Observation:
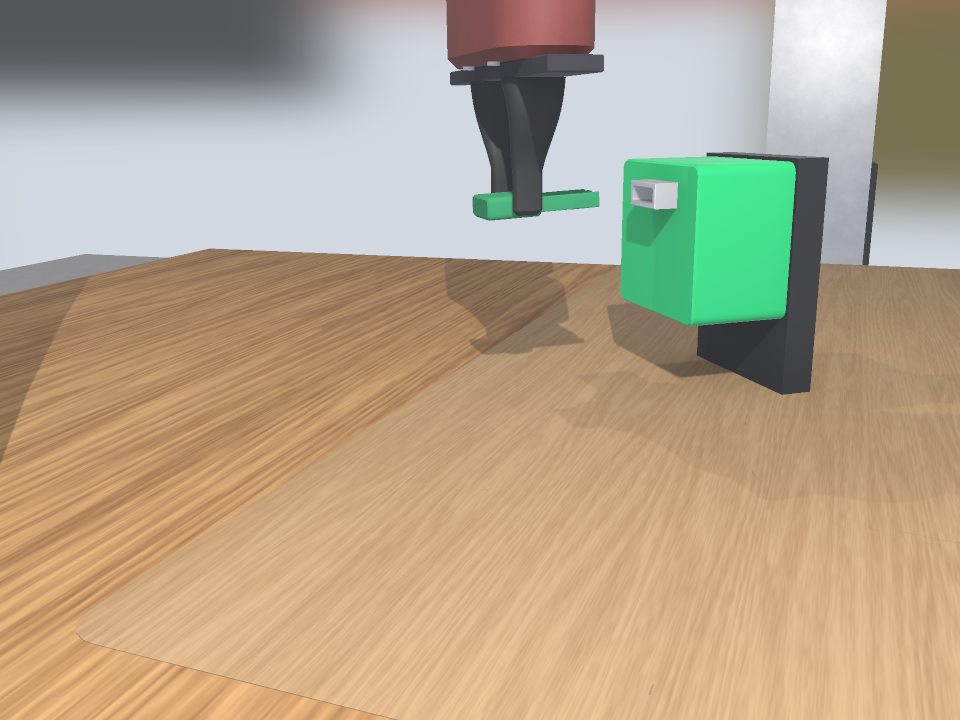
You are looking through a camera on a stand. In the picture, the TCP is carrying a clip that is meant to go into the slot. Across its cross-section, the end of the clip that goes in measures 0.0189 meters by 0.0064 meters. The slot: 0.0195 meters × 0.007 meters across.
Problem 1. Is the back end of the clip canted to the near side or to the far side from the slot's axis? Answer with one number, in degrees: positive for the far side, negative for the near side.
+0.1

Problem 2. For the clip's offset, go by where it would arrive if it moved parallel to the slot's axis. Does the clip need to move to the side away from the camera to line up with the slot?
Yes

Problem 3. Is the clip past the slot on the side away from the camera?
No
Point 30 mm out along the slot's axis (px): (580, 196)
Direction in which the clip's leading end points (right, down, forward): [0.95, -0.13, 0.27]
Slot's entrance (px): (642, 194)

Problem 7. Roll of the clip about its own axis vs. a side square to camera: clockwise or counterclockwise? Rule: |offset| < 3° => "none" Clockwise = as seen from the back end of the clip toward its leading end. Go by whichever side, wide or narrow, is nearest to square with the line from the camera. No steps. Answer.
Clockwise
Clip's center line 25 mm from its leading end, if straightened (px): (537, 200)
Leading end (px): (591, 197)
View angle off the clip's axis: 66.3°
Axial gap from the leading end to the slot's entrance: 27.1 mm

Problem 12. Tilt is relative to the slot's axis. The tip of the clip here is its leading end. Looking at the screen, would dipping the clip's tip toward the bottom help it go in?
Yes
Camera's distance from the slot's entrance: 42.4 cm

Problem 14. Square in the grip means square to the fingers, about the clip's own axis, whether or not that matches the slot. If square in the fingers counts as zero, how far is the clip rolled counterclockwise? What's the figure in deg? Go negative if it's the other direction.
0.0
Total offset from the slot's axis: 5.0 mm
